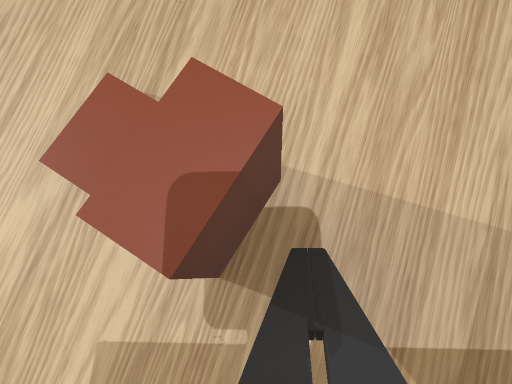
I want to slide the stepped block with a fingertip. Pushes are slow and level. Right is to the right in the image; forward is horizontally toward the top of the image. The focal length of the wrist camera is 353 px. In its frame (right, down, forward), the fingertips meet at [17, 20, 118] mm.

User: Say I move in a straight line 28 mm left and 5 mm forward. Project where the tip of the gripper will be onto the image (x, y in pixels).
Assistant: [224, 238]

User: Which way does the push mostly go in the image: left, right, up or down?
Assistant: left

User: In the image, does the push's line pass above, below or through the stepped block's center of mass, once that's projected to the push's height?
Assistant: Below it

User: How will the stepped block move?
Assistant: It slides, and turns clockwise by about 10° (seen from above).

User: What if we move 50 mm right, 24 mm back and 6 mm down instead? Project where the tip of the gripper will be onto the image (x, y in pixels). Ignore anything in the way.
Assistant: [461, 329]

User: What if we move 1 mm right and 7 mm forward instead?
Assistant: [309, 232]

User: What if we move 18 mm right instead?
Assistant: [361, 252]
